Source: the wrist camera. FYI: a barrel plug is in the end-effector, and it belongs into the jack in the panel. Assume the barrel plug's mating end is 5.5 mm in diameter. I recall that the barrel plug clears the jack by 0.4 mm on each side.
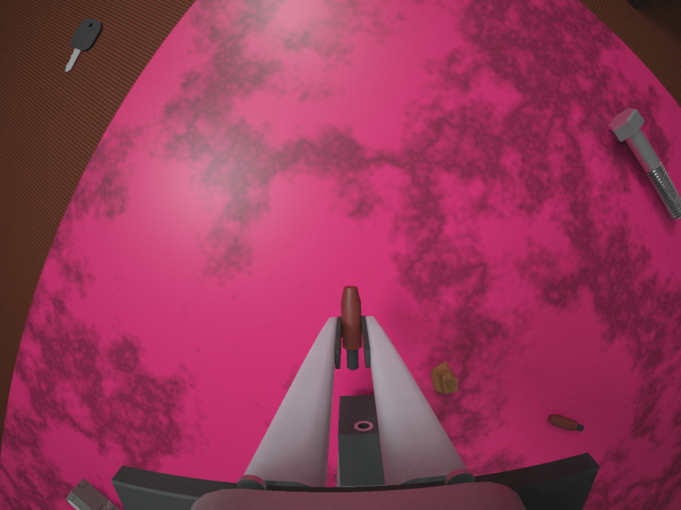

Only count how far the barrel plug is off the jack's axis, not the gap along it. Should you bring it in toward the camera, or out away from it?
Out away from it
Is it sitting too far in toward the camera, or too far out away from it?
Too far in toward the camera
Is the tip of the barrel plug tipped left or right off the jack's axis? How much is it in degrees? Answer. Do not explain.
0.0 deg
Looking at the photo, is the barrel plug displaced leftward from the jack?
Yes
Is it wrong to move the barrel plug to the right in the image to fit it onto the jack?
No
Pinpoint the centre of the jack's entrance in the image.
[363, 425]
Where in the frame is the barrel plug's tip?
[352, 368]
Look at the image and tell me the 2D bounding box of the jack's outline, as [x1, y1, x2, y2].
[357, 422, 369, 428]
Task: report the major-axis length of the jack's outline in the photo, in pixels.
12 px
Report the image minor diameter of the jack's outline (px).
6 px
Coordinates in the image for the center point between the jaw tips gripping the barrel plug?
[351, 322]
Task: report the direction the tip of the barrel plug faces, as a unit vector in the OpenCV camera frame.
[0.04, 0.99, 0.11]
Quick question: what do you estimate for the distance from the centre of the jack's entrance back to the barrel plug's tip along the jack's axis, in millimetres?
38.2 mm
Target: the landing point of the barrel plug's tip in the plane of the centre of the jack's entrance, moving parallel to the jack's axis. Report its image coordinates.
[354, 437]
